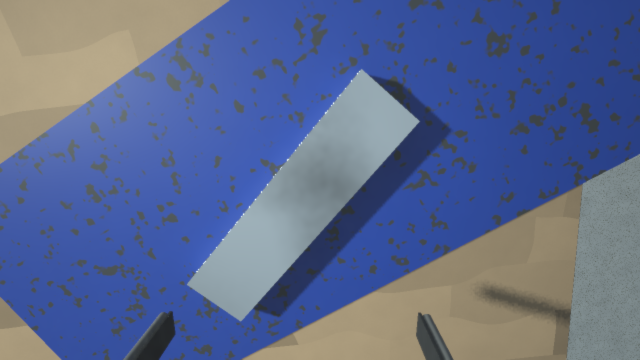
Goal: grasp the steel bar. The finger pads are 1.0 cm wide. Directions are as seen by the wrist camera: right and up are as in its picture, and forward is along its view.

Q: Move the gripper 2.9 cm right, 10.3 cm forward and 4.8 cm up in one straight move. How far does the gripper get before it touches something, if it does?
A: About 8.8 cm

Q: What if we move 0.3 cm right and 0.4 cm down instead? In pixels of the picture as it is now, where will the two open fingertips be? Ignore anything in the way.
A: (182, 333) and (425, 334)

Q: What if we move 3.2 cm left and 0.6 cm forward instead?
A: (100, 314) and (328, 316)

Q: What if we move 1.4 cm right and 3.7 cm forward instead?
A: (239, 285) and (420, 286)

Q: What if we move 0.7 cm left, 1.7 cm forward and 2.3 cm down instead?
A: (177, 357) and (386, 359)

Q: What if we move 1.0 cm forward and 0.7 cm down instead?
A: (186, 328) and (408, 330)

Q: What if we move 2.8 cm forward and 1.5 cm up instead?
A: (204, 261) and (397, 262)

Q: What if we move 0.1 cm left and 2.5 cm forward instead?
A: (198, 295) and (395, 297)
